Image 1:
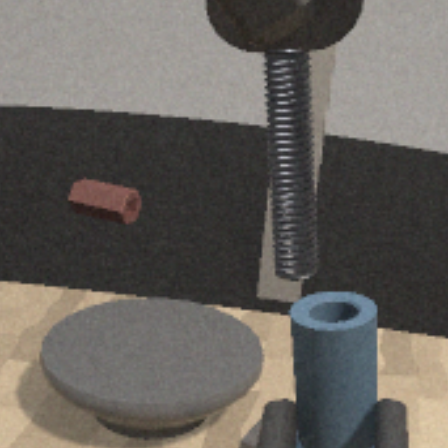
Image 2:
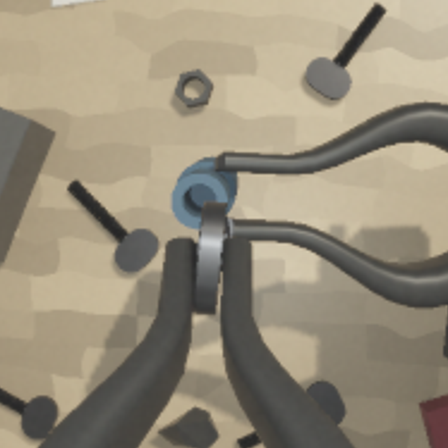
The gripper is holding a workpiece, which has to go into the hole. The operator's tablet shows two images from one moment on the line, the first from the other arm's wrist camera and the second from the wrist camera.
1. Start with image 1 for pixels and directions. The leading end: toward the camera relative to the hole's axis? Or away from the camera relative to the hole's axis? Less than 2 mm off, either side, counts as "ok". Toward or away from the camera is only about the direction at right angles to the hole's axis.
toward
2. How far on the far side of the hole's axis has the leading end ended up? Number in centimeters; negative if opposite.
-0.47
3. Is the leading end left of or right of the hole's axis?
left
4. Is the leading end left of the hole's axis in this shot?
yes
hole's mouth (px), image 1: (333, 309)
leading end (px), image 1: (296, 272)
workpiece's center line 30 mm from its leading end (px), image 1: (286, 49)
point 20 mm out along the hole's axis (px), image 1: (329, 176)
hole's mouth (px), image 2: (199, 201)
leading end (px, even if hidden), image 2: (219, 227)
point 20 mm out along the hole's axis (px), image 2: (191, 212)
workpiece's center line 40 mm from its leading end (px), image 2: (208, 262)
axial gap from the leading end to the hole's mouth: 0.82 cm
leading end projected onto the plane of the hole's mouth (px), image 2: (221, 222)
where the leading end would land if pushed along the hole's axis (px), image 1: (299, 326)
